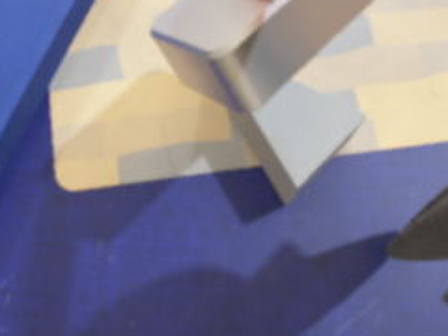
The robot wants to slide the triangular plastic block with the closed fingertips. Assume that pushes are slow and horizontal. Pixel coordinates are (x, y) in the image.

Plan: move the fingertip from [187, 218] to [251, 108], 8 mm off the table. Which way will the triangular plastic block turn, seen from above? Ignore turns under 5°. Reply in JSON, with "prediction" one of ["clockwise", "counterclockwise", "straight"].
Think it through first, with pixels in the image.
In the image, it goes mostly up.
The center of mass is at [283, 125]. Projected to the push's height, it's at [281, 132].
The push's line passes left of the center of mass.
Pushing up, left of the center of mass, turns it clockwise.
Answer: {"prediction": "clockwise"}
